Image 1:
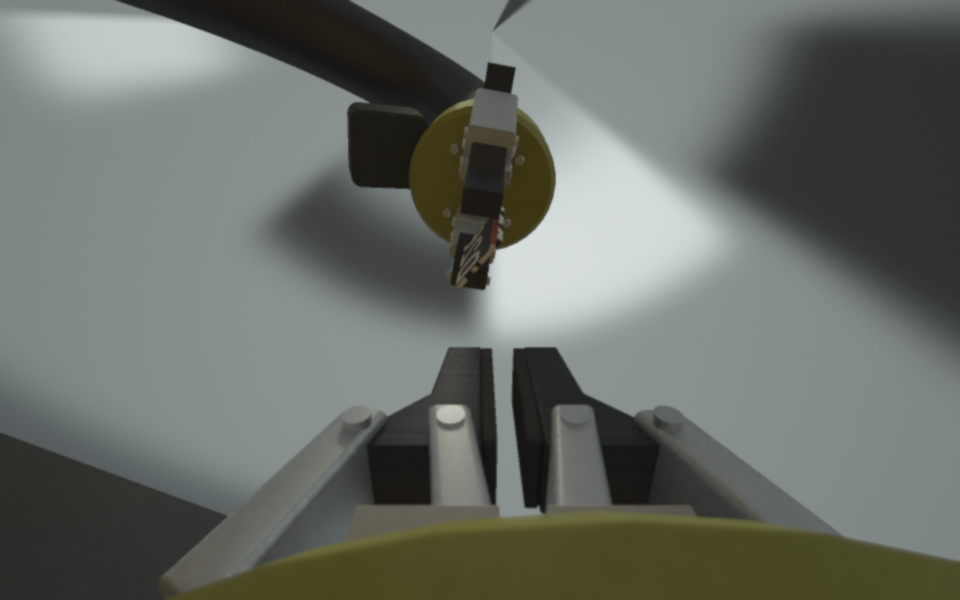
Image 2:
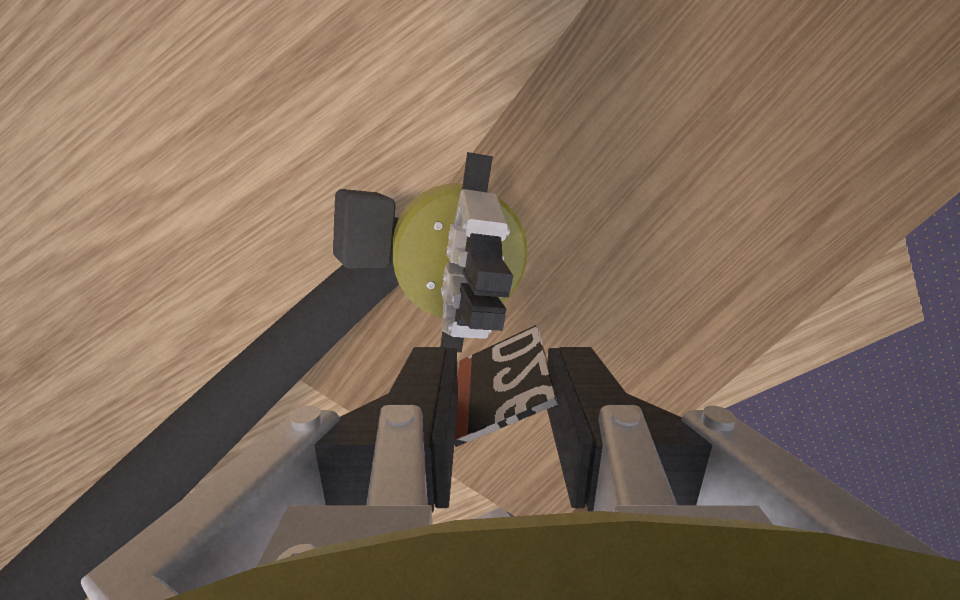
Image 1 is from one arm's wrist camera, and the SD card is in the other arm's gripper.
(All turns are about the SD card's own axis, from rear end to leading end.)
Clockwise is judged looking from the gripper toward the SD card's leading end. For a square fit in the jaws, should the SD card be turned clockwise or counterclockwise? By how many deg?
clockwise, 28.6°
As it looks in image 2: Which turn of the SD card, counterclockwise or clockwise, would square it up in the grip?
clockwise
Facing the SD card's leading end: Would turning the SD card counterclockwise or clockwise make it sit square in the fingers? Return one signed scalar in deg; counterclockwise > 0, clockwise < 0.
28.6
